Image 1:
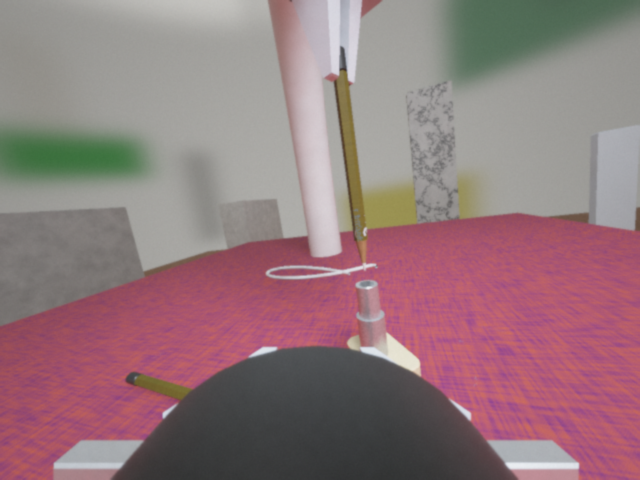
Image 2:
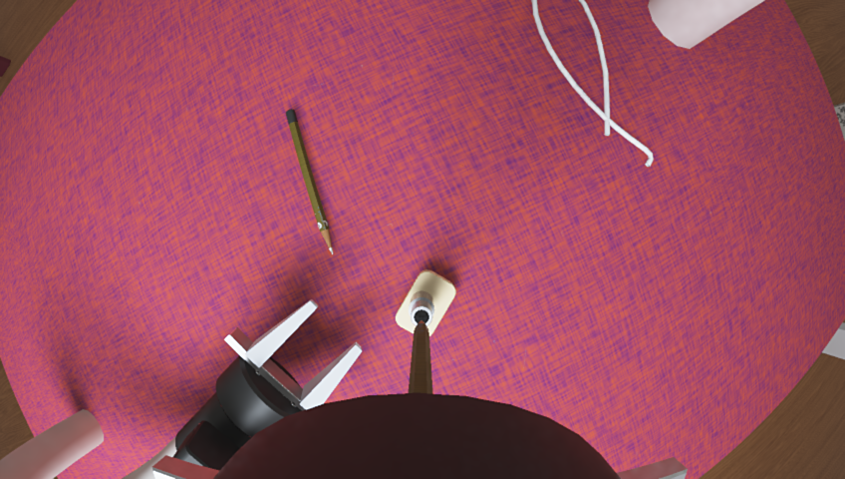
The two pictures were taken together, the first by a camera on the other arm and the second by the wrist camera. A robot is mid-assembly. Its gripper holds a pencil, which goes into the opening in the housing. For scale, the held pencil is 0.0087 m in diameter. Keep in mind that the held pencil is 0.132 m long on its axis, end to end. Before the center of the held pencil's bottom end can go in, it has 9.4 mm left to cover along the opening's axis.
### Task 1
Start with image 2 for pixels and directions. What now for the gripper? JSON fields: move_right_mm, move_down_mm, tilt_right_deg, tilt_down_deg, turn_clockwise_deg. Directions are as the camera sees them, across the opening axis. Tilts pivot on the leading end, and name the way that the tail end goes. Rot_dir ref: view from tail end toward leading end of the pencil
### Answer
{"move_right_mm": 0.0, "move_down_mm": -0.1, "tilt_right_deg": 0, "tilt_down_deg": 0, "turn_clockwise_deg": 0}
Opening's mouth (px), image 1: [366, 283]
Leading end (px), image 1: [364, 270]
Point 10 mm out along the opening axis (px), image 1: [364, 269]
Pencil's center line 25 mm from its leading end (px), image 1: [360, 233]
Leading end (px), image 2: [421, 320]
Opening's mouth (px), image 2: [421, 317]
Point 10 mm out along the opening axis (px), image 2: [421, 320]
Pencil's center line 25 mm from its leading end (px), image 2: [421, 331]
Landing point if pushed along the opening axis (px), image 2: [421, 317]
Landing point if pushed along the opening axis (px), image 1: [366, 283]
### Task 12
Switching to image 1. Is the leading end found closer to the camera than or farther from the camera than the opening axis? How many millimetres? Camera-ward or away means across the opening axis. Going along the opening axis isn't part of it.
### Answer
0.1 mm closer
